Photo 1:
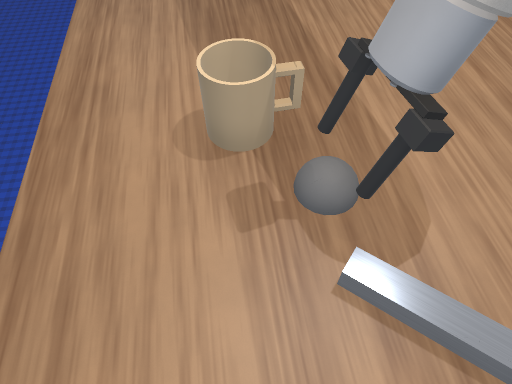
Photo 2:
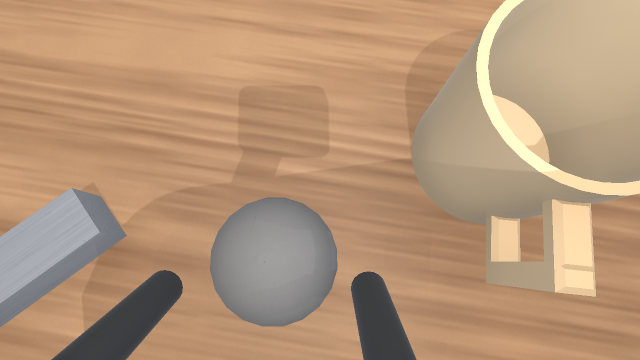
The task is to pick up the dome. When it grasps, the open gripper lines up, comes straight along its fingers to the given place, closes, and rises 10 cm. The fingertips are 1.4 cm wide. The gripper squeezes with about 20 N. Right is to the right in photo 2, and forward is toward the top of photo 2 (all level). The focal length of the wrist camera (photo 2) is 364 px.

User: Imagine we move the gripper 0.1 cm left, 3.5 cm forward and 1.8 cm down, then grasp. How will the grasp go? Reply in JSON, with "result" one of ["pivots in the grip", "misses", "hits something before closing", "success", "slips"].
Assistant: {"result": "slips"}

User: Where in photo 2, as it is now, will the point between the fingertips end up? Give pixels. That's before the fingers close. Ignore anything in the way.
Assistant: [272, 203]

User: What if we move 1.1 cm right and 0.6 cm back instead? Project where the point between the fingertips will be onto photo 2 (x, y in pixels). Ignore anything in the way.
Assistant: [295, 302]
